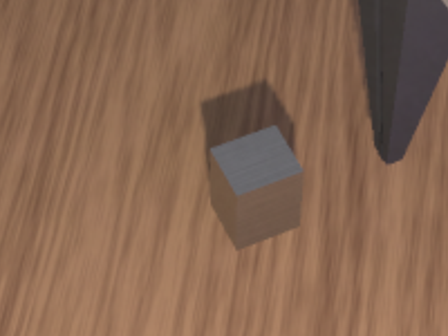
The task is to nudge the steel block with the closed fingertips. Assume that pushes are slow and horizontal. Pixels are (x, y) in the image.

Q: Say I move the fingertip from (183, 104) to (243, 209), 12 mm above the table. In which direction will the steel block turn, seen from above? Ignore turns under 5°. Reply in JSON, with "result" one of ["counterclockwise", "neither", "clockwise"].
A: {"result": "counterclockwise"}
